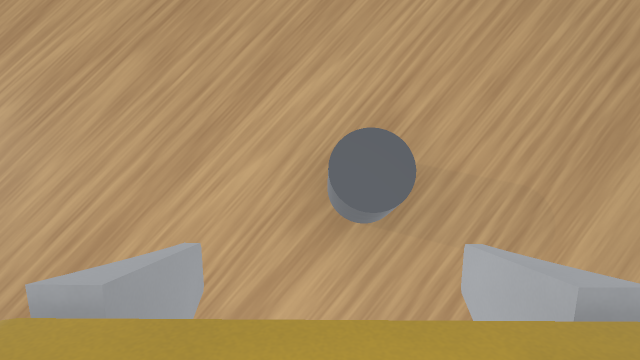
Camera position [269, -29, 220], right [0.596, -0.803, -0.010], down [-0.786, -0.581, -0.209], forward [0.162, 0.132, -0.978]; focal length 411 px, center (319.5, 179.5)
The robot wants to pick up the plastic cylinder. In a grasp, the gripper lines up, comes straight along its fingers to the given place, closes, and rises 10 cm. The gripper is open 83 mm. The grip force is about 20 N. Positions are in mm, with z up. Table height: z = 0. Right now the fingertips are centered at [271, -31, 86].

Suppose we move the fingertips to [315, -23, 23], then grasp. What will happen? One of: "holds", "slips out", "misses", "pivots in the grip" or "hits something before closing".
holds

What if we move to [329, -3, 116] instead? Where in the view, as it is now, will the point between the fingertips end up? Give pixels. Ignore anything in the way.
[377, 37]

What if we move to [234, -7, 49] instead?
[228, 307]
